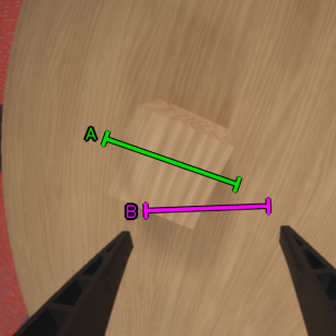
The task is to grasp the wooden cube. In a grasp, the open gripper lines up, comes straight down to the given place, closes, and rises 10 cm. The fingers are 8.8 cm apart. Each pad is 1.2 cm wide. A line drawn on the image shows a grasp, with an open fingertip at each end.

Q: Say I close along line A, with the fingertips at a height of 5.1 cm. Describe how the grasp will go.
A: It's held firmly, and lifts cleanly.
